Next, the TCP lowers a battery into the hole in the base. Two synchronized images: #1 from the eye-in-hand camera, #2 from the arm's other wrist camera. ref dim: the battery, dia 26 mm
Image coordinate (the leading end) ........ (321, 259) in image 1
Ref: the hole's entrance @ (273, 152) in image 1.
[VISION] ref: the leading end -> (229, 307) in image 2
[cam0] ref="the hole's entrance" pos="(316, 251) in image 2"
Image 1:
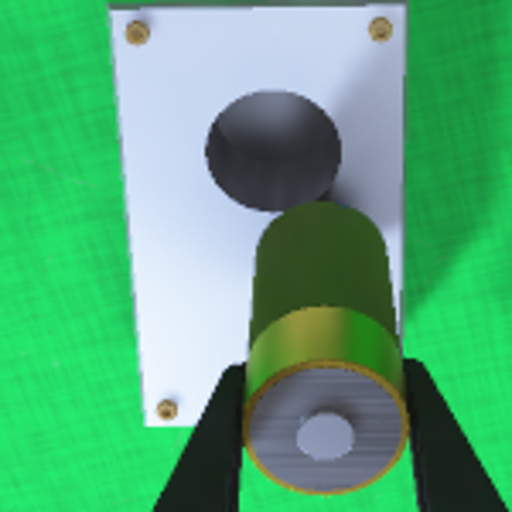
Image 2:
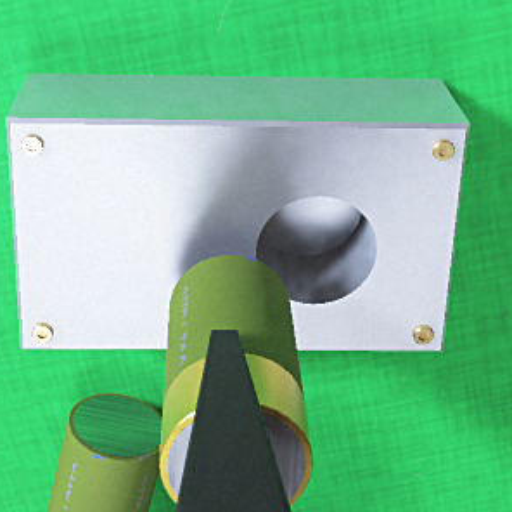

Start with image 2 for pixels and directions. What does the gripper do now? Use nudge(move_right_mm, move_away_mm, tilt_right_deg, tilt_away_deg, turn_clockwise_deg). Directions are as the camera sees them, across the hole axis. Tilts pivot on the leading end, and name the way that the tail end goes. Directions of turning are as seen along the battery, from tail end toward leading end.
nudge(20.2, -6.2, 0, 0, 0)
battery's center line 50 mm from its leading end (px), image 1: (325, 431)
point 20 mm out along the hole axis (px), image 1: (270, 201)
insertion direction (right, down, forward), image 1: [-0.03, -0.37, 0.93]
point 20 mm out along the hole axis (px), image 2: (326, 299)
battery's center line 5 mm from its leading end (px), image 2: (230, 320)
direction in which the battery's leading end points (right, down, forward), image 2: [-0.03, -0.37, 0.93]
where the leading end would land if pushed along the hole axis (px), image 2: (229, 287)
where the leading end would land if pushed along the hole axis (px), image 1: (321, 236)
